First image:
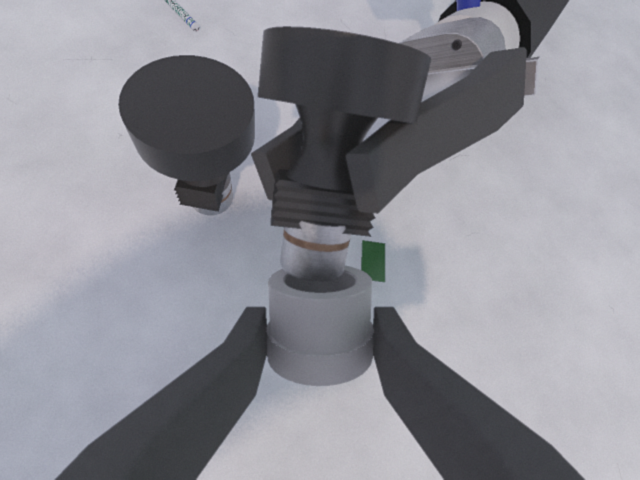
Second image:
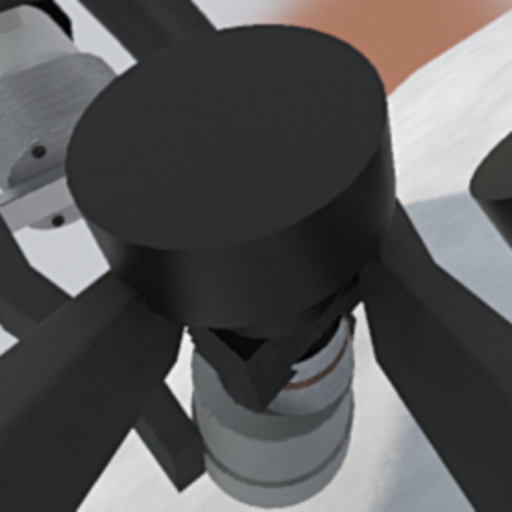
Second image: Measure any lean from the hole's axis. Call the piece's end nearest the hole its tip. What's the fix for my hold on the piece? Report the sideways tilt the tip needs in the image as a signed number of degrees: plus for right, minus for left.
-11°
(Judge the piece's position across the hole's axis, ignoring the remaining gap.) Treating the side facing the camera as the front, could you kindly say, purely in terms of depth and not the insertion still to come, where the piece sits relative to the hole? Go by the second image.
In front of it
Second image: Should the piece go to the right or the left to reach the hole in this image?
The left
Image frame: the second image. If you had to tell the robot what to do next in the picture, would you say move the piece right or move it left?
I'd say move it left.
